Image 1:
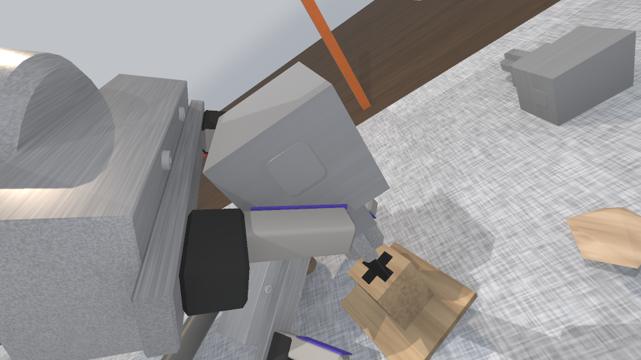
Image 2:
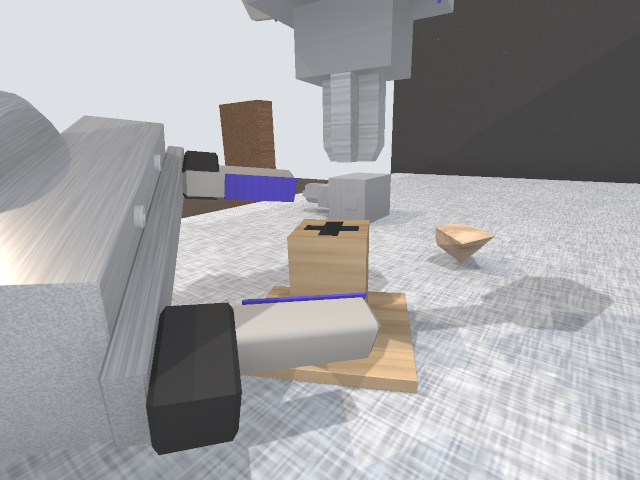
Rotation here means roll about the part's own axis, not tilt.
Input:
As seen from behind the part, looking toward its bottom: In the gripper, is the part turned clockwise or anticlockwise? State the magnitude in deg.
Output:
1 degree clockwise
